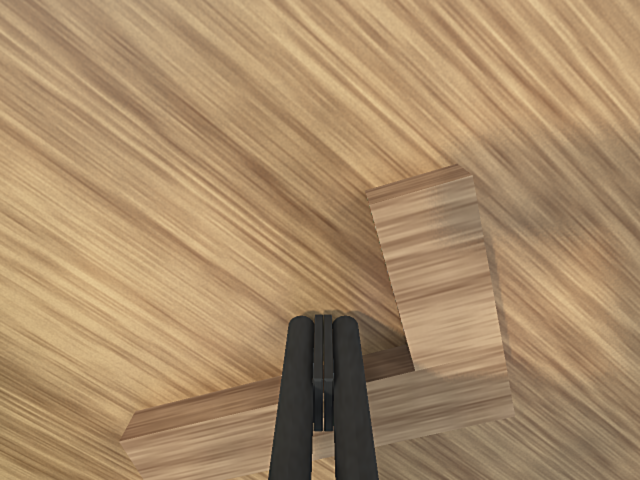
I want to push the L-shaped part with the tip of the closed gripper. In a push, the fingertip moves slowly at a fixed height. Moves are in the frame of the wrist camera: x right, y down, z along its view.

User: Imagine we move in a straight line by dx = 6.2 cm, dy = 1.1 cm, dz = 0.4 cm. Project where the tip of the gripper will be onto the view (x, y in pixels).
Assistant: (515, 366)

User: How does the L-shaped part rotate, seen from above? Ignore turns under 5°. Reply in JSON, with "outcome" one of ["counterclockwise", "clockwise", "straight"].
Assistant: {"outcome": "clockwise"}

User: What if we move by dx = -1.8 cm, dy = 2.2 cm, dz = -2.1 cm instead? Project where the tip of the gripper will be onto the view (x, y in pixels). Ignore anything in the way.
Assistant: (254, 439)
